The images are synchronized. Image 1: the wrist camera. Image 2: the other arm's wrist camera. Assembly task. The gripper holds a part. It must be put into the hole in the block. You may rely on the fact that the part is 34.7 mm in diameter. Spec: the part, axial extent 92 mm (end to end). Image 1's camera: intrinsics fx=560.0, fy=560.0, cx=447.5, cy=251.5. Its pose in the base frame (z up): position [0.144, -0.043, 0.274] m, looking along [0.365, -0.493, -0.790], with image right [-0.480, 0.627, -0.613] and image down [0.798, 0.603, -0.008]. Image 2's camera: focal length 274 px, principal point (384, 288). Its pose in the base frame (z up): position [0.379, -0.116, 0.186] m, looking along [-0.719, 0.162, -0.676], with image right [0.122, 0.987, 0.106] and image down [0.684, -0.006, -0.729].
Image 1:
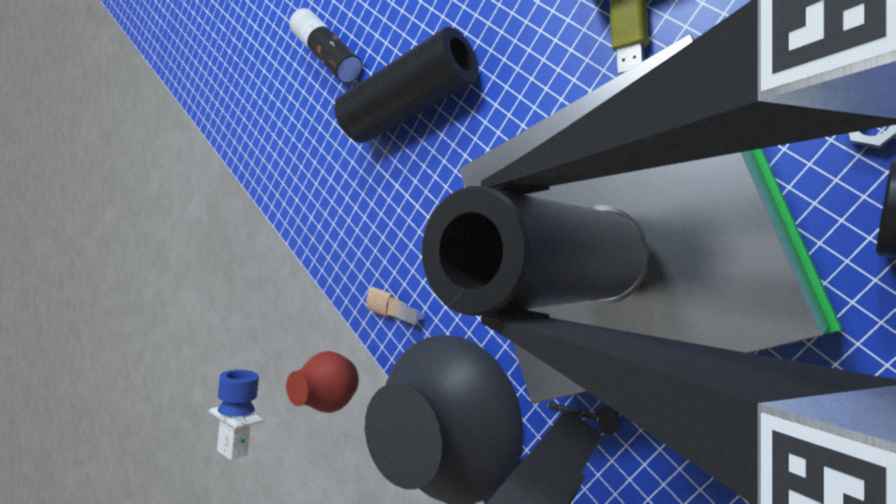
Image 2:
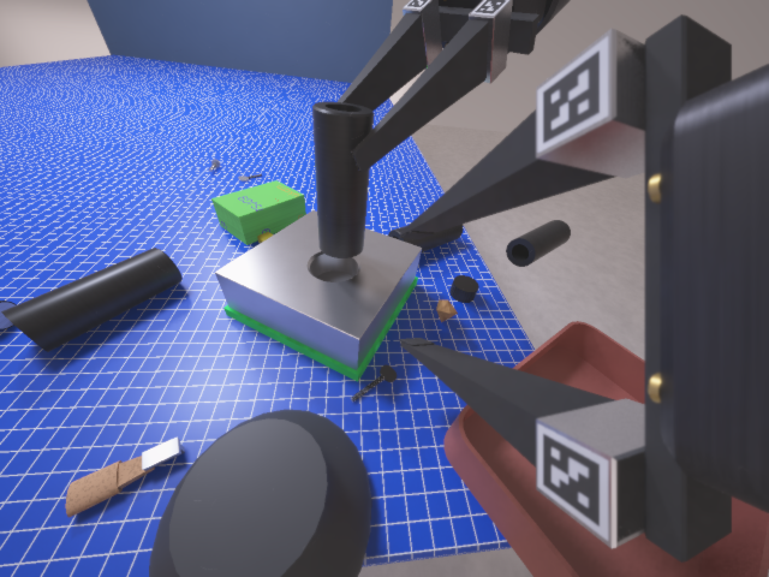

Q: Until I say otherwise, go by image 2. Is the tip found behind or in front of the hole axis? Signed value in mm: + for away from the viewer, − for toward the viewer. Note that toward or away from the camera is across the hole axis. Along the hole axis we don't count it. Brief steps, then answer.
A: Image 2: tip at (341, 245), hole at (334, 264)
Image 1: tip at (600, 255), hole at (598, 255)
Let g be the gap along the axis, d the offset away from image 2's camera, and s the offset to the right in image 2
s ≈ 5.7 mm
In image 2 it looks 15.0 mm out along the axis: 0.78 g + 0.62 d - 0.01 s = 15.0
In image 1 it looks -0.6 mm out along the axis: 0.39 g - 0.55 d - 0.74 s = -0.6
Solving: g = 15.7 mm, d = 4.5 mm
Answer: 4.5
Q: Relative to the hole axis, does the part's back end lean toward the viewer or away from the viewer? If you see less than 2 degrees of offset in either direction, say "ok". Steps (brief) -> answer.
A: If it were straight, the part would be seen about 56° from end-on
It's seen about 57° from end-on
Its back end leans 57 - 56 = 1° away from the viewer, so its tip points toward the viewer
Answer: ok
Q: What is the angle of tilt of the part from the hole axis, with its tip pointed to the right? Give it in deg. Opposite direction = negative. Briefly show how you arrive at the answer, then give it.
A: Tip at (341, 245)
50 mm back along its center line: (342, 181)
If it were straight, that would be at (341, 182)
The difference has a component of 0.9 px to the right
At about 1.53 px/mm, that's 0.9 / 1.53 = 0.6 mm
Its back end leans asin(0.6 / 50) = 1° that way, so its tip points to the left
Answer: -1
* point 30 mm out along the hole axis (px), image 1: (567, 255)
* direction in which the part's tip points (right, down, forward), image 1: [0.60, 0.02, 0.80]
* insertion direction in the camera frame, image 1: [0.61, 0.01, 0.79]
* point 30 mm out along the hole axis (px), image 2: (333, 232)
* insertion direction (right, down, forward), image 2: [-0.11, 0.73, 0.68]
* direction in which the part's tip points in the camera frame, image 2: [-0.12, 0.74, 0.66]
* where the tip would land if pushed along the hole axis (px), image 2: (341, 261)
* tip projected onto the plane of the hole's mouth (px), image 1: (615, 255)
